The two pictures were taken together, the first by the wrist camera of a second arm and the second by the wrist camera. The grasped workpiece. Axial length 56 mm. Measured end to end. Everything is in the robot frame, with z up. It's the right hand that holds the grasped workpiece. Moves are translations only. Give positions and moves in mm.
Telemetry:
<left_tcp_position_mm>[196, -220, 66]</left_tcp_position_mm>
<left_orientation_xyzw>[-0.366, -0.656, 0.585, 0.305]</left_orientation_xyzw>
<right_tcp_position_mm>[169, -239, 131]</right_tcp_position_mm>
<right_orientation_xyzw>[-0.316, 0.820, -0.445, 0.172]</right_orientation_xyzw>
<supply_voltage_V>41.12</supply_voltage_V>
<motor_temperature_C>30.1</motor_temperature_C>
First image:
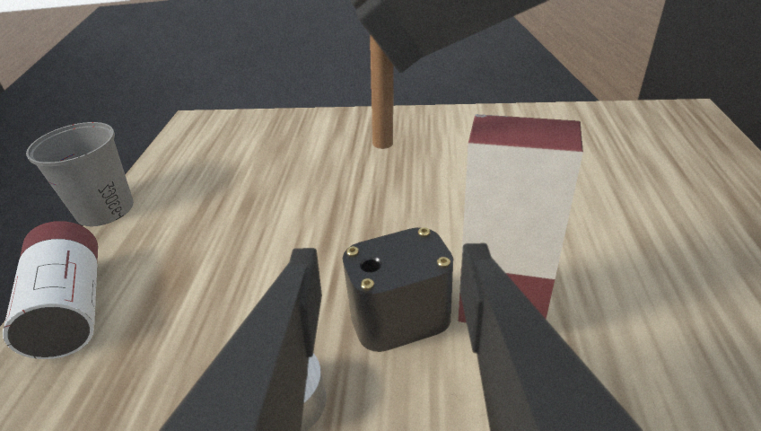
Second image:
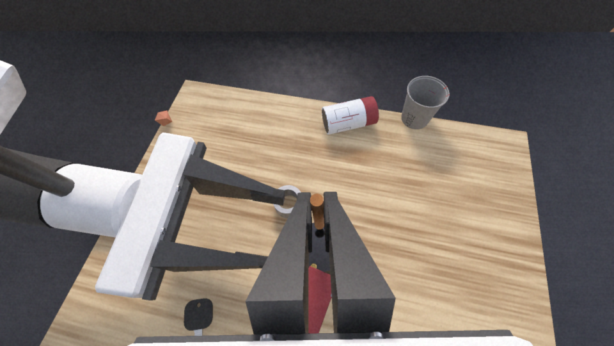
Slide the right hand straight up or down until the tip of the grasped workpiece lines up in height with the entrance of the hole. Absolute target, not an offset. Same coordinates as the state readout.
[169, -239, 75]
